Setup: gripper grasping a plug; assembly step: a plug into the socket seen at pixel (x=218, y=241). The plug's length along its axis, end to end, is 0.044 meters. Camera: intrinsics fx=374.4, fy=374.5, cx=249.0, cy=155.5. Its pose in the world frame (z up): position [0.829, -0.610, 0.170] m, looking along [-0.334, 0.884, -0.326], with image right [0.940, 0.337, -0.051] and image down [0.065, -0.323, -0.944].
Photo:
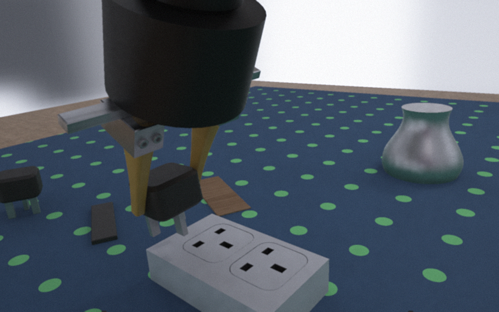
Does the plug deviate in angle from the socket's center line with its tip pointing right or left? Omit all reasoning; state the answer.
Right
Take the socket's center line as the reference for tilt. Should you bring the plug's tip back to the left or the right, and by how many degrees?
The left, 6°
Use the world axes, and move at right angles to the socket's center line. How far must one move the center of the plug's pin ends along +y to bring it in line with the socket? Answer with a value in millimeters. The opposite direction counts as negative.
14.1
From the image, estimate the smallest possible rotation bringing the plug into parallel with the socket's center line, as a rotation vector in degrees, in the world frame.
[-2, 5, 0]
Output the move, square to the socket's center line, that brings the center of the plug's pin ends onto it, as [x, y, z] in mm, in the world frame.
[24.9, 14.1, 0.0]
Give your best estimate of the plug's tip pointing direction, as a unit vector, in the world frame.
[0.09, 0.04, -1.00]
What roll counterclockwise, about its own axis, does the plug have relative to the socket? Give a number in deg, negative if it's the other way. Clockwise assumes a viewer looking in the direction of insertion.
-3
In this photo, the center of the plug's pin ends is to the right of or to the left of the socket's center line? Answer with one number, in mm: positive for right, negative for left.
-28.6
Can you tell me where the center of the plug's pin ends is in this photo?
(176, 230)
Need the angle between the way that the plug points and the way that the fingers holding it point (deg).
27
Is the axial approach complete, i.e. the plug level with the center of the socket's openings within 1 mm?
No
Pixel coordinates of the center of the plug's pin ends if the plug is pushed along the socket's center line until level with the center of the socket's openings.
(178, 247)
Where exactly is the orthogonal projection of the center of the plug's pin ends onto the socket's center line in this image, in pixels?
(217, 225)
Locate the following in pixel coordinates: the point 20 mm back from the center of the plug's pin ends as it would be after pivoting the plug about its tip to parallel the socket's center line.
(173, 205)
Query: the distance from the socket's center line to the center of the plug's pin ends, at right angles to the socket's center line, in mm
28.6
